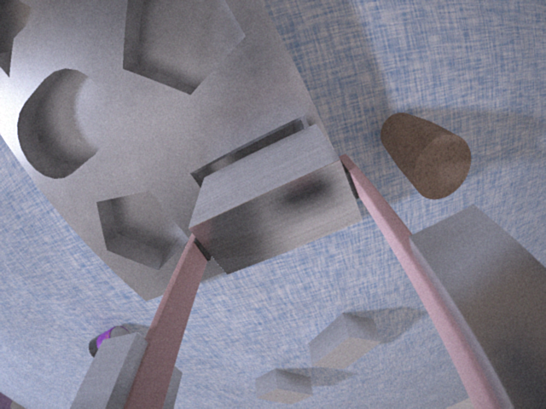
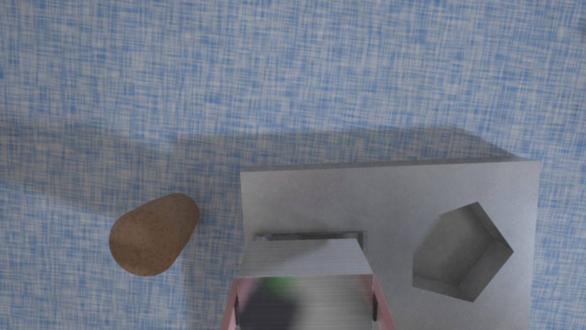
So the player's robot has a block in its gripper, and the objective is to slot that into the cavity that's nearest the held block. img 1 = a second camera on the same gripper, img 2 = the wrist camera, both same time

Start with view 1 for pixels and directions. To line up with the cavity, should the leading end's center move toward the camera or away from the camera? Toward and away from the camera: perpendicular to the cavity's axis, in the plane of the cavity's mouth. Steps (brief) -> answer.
View 1: leading end at [271, 174], cavity at [259, 171]
View 2: leading end at [303, 263], cavity at [312, 259]
Let g be the gap along the axis, d the offset away from view 1's camera, and s the offset to the right in view 1
s ≈ 4.9 mm
In view 1 it looks 1.6 mm out along the axis: 0.43 g + 0.9 d - 0.04 s = 1.6
In view 2 it looks 1.4 mm out along the axis: 0.41 g - 0.8 d - 0.44 s = 1.4
Solving: g = 6.5 mm, d = -1.1 mm
So: away
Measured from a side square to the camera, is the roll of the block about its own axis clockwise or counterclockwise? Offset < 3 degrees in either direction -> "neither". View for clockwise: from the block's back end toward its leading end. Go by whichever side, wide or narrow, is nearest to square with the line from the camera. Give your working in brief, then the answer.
Across its leading end, its midline runs from [218, 198] to [326, 148]
Square to the camera, that would run from [211, 181] to [330, 167]
So it's rolled about 20° counterclockwise
So: counterclockwise
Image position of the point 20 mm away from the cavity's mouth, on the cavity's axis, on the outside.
[260, 192]
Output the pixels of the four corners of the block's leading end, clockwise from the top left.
[204, 177], [315, 123], [336, 172], [232, 218]
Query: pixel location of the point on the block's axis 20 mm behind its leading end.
[273, 197]
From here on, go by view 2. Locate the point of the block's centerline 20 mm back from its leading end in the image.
[304, 283]
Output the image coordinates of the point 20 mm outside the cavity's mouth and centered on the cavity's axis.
[314, 277]
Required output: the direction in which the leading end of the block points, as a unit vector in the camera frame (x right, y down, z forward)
[0.00, -0.15, 0.99]
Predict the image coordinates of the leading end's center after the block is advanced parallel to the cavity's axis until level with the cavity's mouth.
[302, 258]
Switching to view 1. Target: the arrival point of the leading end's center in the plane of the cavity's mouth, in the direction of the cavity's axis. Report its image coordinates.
[270, 168]
